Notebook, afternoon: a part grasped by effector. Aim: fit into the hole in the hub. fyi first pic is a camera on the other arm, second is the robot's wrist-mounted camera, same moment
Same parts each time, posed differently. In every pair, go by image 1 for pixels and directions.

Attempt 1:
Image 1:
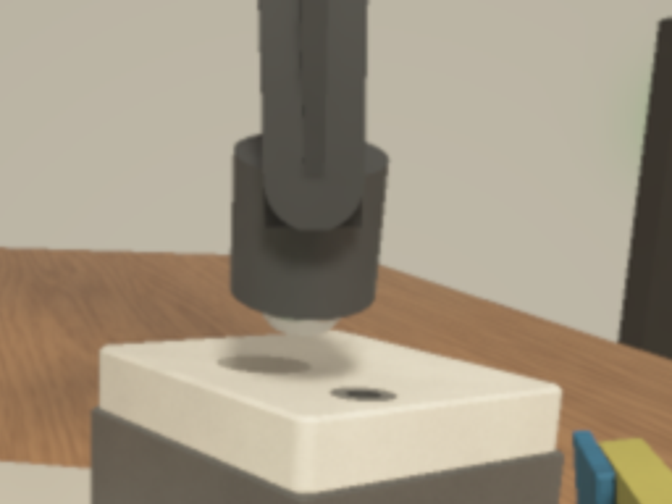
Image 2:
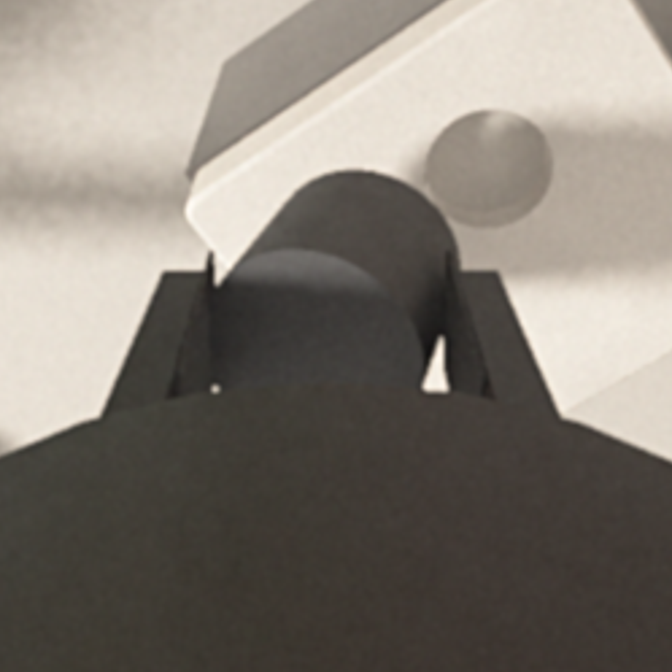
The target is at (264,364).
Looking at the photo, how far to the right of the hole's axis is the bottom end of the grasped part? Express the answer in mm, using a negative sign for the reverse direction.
6

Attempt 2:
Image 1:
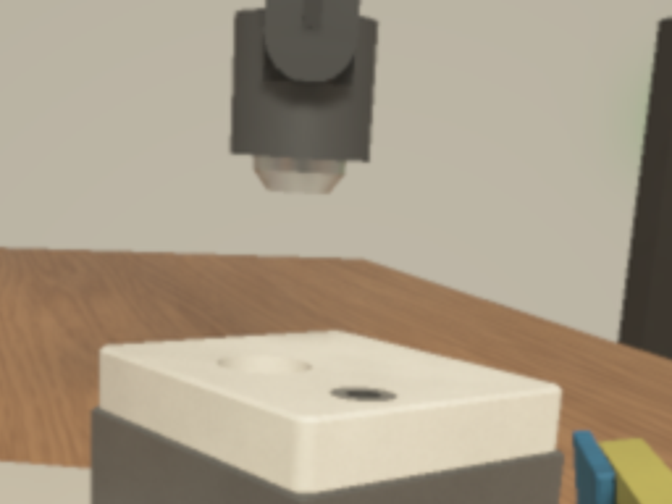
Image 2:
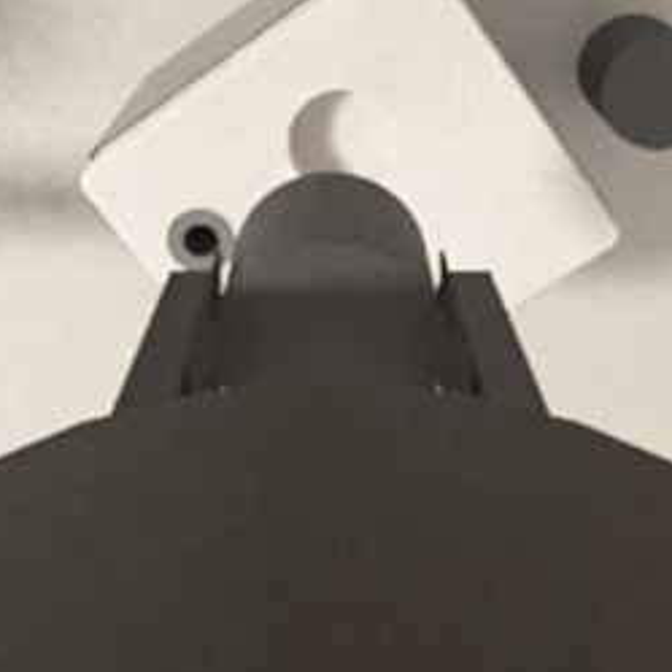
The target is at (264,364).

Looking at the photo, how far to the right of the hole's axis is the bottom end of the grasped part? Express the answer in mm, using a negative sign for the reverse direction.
5

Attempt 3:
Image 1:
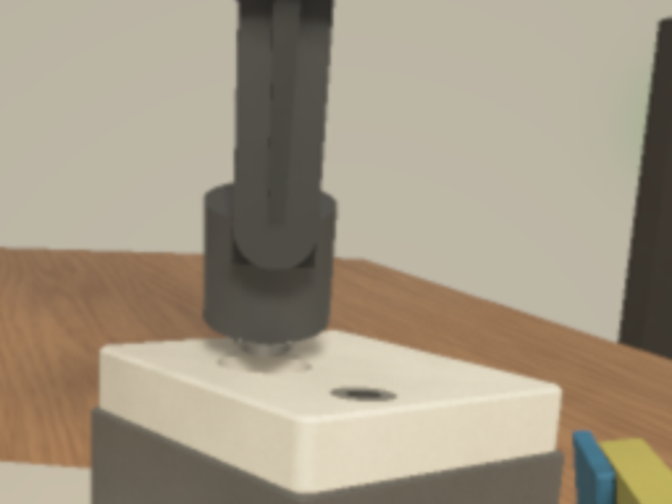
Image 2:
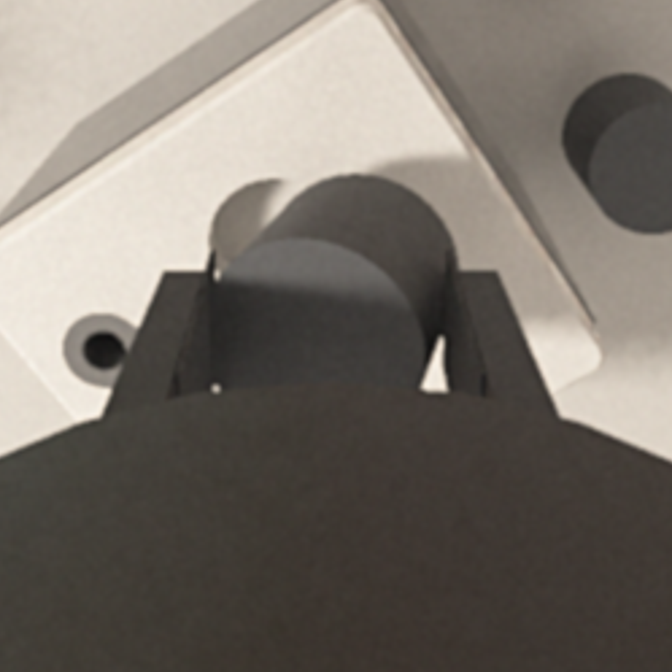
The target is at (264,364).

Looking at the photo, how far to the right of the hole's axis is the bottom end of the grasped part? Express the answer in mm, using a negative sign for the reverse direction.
0

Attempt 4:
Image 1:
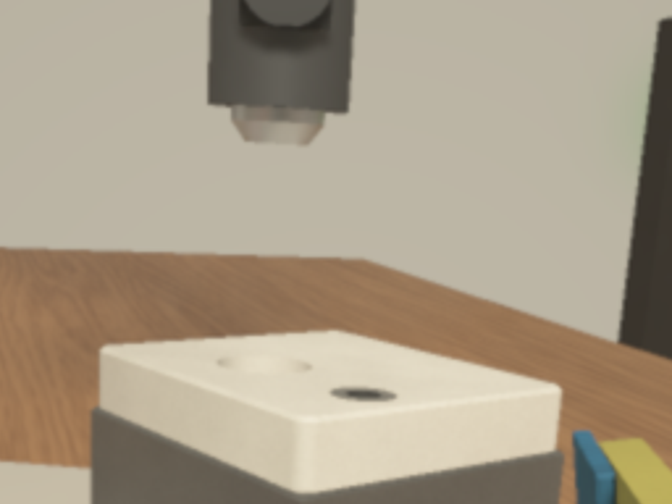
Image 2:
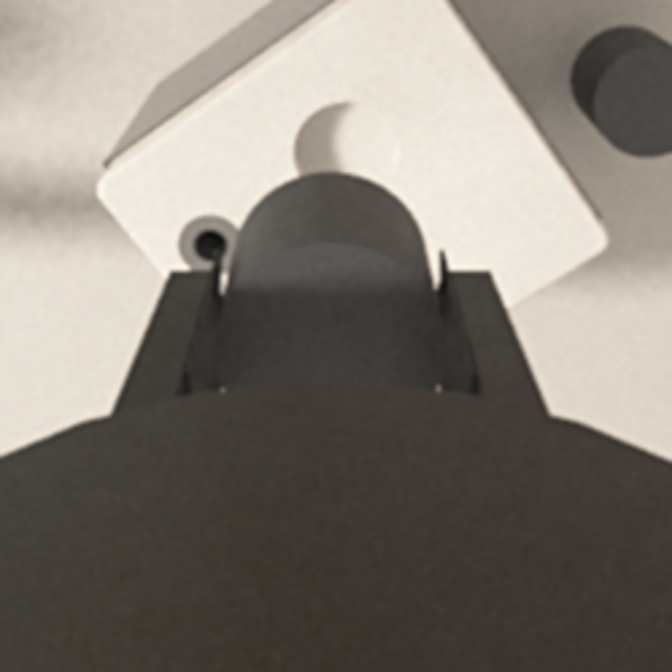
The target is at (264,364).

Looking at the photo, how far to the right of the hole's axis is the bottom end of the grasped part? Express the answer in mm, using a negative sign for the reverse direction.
0

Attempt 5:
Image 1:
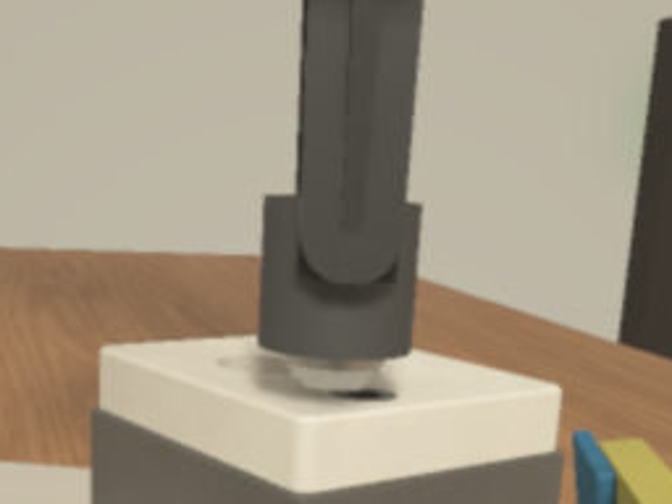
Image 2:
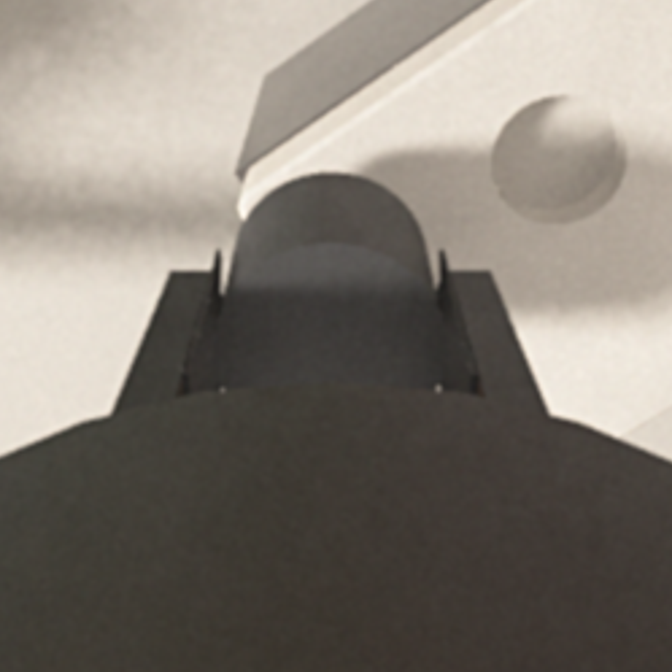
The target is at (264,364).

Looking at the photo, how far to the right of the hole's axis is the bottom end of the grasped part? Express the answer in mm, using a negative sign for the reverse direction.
12

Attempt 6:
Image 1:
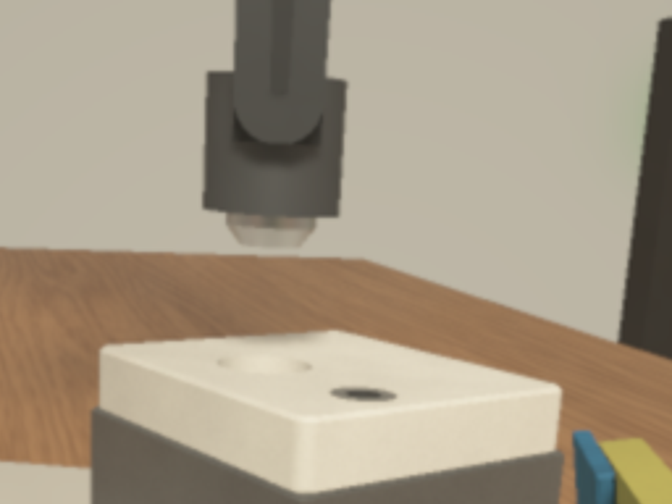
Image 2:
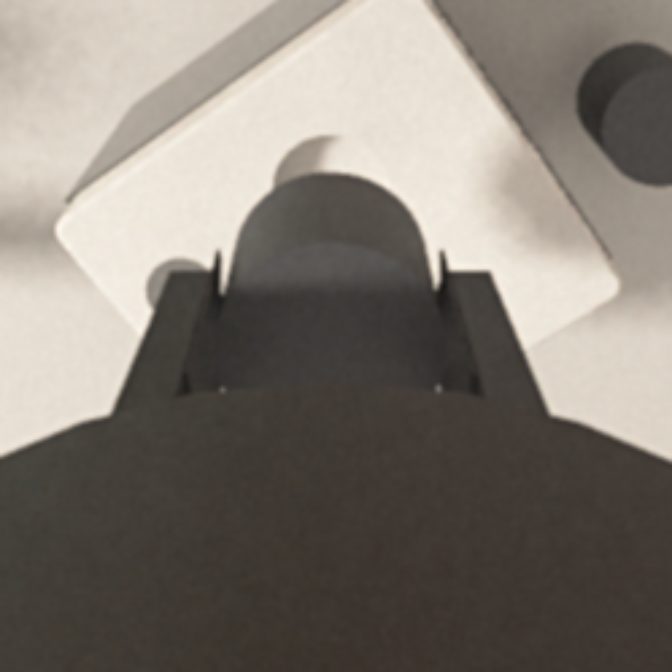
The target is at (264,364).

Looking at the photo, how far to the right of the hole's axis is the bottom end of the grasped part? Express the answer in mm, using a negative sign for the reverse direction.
0
